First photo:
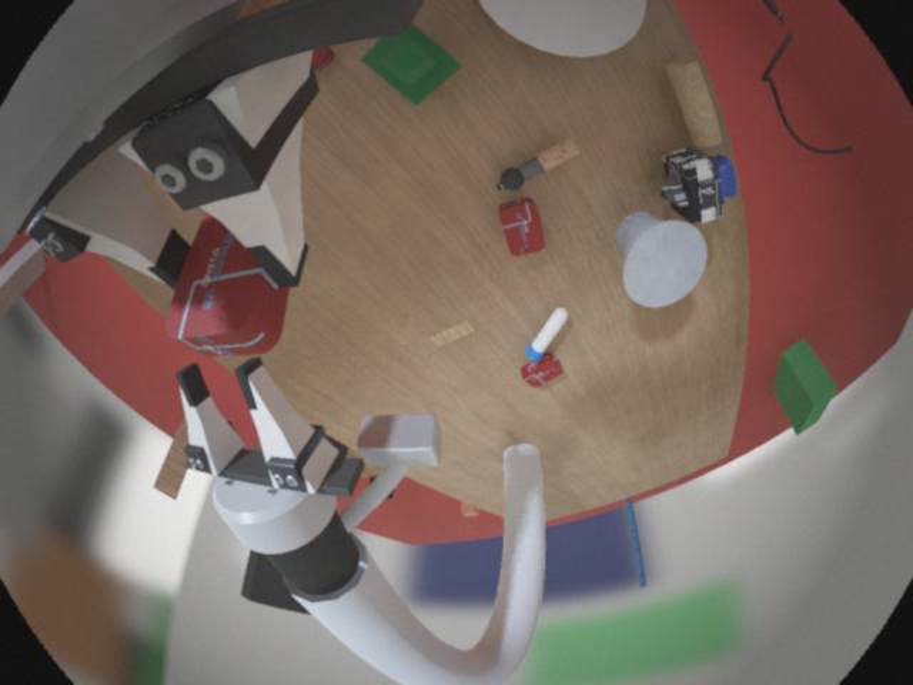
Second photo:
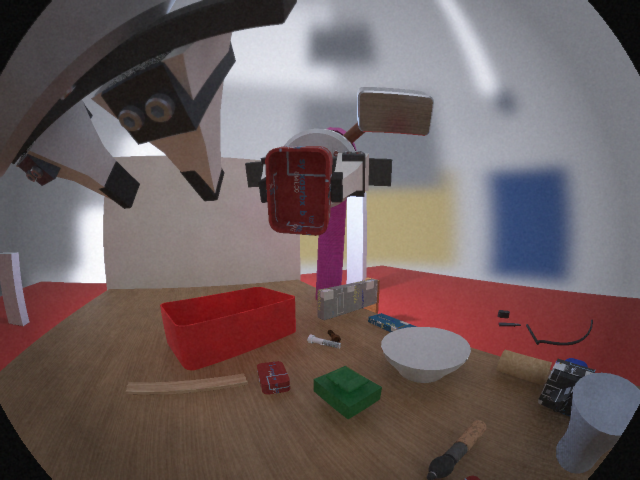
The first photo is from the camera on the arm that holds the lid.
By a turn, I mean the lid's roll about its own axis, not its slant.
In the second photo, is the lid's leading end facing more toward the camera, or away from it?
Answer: toward
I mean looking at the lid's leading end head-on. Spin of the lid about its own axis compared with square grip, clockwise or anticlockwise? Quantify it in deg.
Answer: clockwise, 3°
